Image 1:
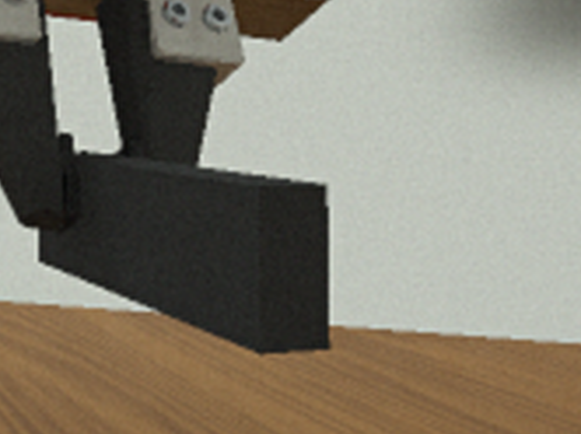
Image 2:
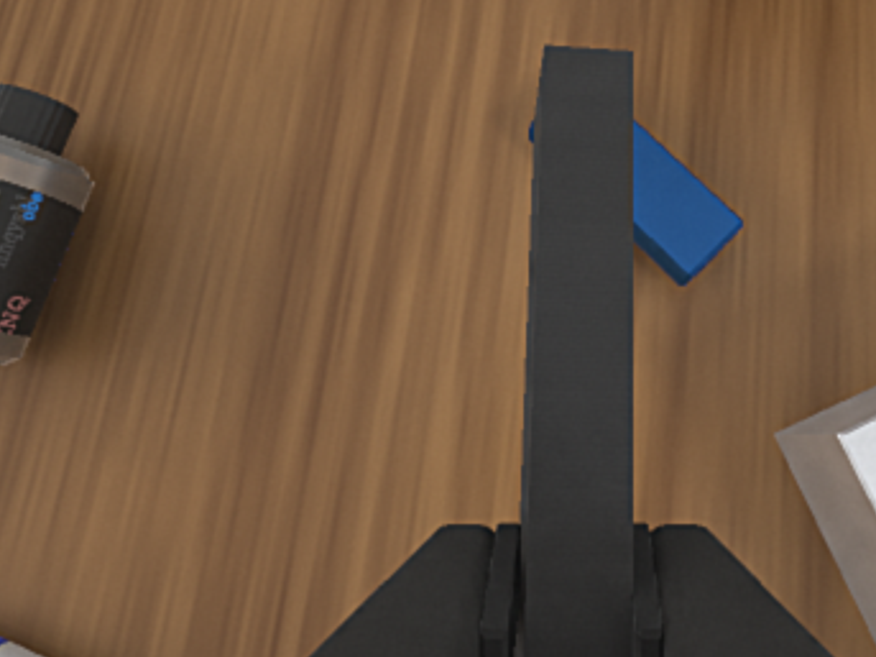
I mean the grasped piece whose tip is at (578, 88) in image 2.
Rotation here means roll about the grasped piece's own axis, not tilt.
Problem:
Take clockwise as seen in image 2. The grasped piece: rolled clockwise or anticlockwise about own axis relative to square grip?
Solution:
Clockwise
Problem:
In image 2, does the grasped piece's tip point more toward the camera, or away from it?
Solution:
Away
